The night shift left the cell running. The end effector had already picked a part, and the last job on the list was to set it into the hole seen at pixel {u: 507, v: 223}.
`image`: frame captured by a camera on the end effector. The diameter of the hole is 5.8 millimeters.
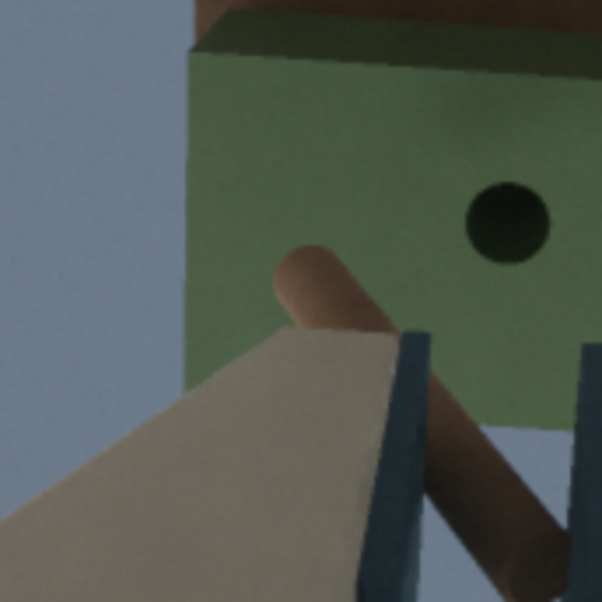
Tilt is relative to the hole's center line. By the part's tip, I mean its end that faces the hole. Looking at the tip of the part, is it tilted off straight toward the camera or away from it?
Toward
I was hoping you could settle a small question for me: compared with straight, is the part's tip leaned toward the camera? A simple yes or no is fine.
Yes
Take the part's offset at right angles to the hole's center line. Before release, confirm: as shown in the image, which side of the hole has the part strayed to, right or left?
Left
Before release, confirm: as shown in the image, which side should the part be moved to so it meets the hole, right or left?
Right
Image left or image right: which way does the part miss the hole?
Image left
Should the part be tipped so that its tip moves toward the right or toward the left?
Its tip should move toward the right.
